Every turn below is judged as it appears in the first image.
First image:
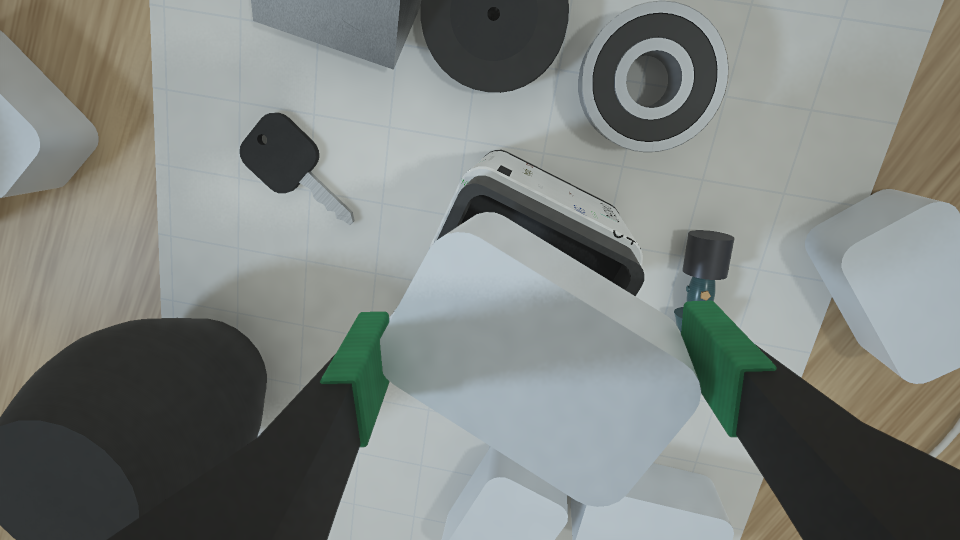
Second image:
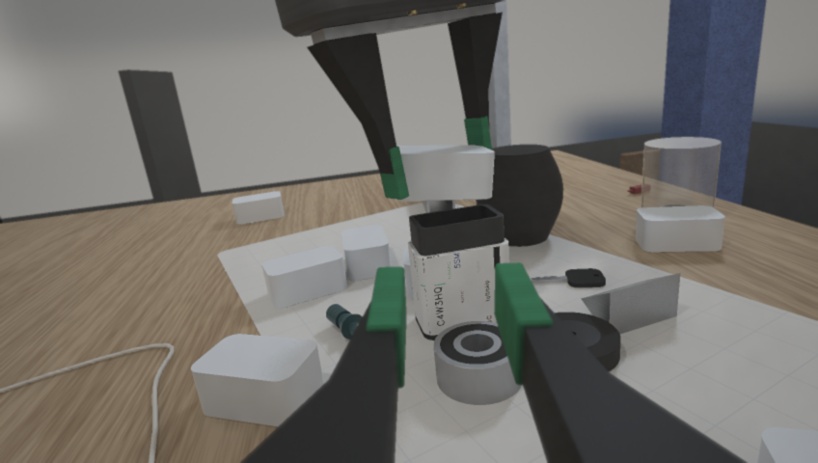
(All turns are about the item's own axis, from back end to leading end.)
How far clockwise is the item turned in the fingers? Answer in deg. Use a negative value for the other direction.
32
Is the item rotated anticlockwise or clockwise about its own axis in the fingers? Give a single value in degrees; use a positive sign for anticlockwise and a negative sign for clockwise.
-32
